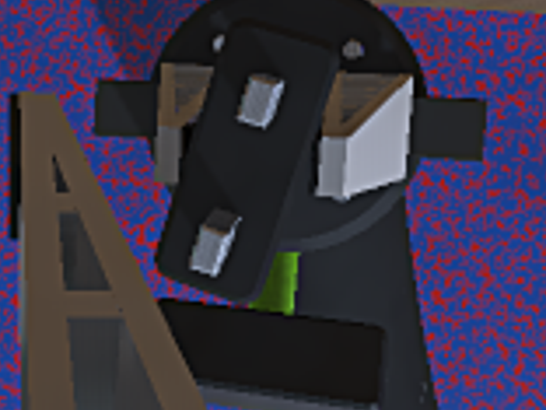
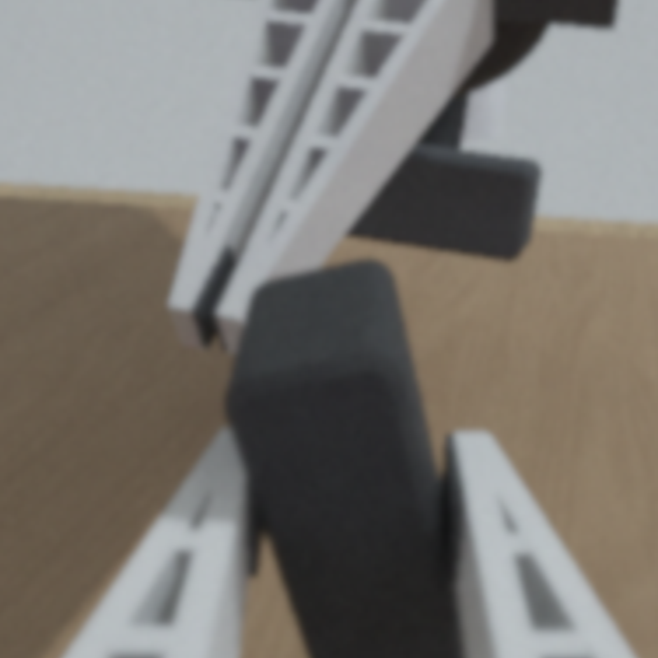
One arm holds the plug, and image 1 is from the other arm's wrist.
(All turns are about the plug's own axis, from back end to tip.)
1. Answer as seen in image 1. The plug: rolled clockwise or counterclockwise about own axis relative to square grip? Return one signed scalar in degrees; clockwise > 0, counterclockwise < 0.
14
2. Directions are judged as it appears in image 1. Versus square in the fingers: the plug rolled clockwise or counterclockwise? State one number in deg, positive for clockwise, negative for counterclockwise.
14
